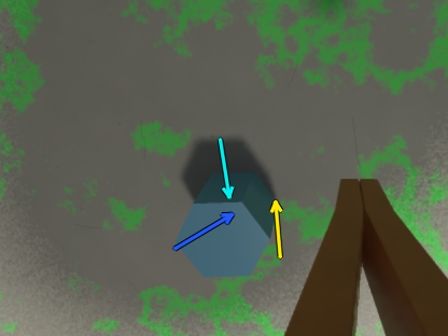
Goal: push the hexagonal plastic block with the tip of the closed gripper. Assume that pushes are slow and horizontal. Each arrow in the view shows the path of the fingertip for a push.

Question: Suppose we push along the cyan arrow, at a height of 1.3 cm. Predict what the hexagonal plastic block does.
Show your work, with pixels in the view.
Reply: The push goes from (220, 139) to (229, 196).
In the view, it goes mostly down.
The center of mass is at (230, 222). Projected to the push's height, it's at (232, 216).
The push's line passes through the center of mass.
Pushing down, through the center of mass, slides it with almost no turn.
Answer: It slides along with almost no turn.
